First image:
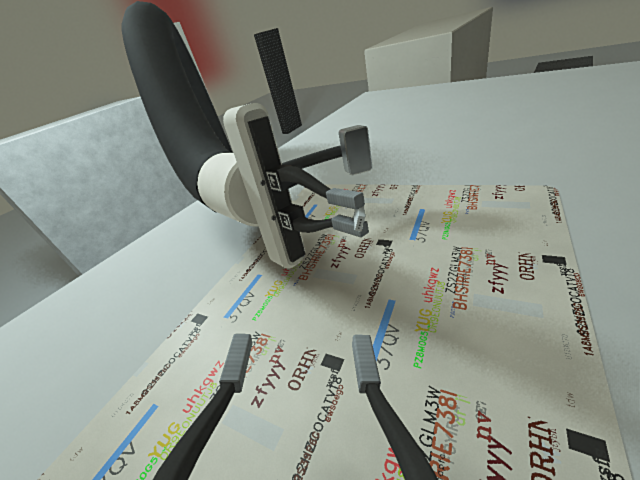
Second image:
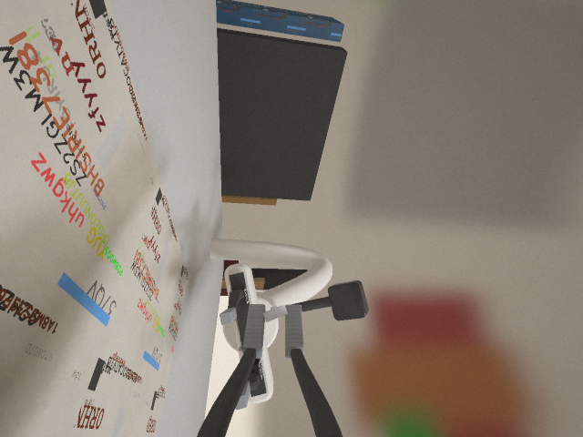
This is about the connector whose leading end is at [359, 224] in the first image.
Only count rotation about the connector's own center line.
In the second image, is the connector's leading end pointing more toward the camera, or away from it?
away
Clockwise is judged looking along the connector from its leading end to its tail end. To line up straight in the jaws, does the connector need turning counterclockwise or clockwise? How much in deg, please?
20.6° counterclockwise
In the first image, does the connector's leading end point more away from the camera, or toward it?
toward
